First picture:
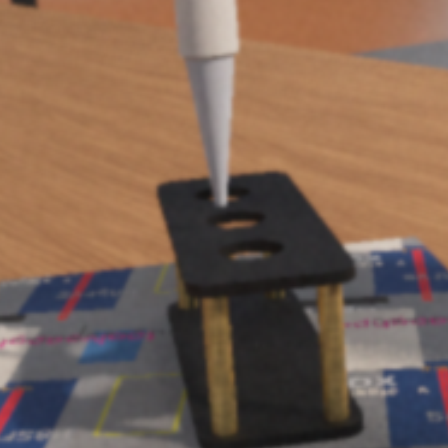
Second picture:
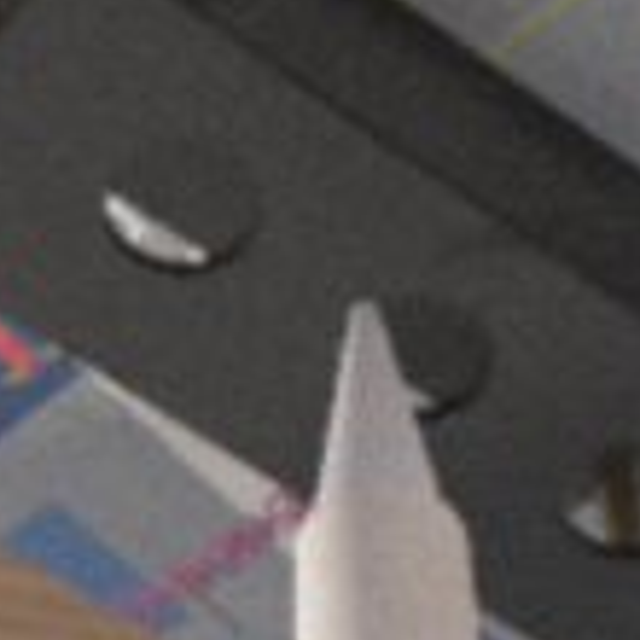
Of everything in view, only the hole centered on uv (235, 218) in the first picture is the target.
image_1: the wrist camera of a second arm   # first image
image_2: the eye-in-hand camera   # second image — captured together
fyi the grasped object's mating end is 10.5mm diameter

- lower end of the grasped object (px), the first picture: [220, 205]
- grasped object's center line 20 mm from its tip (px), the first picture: [213, 113]
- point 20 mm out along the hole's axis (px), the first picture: [228, 131]
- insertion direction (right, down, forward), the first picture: [0.06, 0.97, 0.25]
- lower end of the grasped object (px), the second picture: [364, 311]
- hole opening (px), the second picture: [417, 360]
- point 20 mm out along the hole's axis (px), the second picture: [431, 494]
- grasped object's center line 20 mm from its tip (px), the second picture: [374, 447]
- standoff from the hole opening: 5.8 mm
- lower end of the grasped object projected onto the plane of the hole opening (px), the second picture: [362, 276]
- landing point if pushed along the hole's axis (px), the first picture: [222, 231]

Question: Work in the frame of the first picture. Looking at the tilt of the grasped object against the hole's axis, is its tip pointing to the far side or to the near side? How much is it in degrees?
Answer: 0°

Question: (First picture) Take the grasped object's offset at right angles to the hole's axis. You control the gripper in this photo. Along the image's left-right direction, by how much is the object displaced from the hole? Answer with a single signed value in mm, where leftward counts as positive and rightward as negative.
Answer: +3.0 mm

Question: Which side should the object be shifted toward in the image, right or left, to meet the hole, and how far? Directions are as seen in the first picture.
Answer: Right, 3.0 mm

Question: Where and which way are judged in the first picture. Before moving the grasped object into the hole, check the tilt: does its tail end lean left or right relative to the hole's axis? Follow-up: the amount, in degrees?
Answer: 0°

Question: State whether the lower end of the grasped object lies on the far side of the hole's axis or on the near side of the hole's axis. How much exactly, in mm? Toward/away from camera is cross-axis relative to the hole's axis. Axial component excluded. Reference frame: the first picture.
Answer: 9.7 mm to the near side

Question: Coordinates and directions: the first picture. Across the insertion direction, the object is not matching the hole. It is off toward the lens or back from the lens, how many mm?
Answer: Toward the lens, 9.7 mm.

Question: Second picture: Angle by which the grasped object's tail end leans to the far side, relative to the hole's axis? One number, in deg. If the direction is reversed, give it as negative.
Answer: 0
